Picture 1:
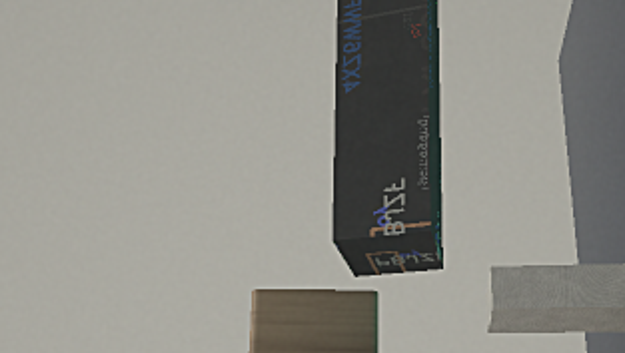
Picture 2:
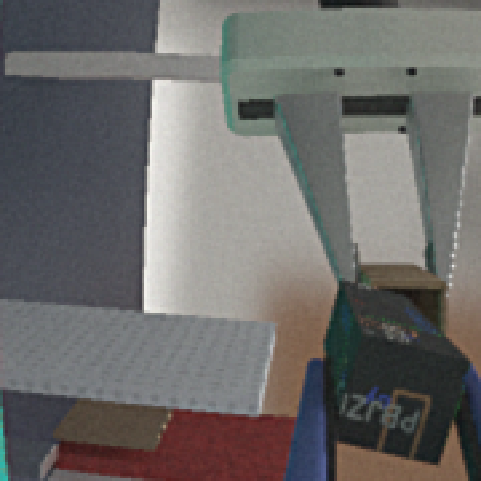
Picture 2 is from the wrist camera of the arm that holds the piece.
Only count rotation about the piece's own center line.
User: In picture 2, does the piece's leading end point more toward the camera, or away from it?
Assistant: away
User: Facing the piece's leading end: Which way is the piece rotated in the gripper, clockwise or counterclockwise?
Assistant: counterclockwise
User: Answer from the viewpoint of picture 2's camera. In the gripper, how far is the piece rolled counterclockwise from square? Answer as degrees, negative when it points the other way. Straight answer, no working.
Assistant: -15
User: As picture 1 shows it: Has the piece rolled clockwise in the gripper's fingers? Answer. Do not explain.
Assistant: no
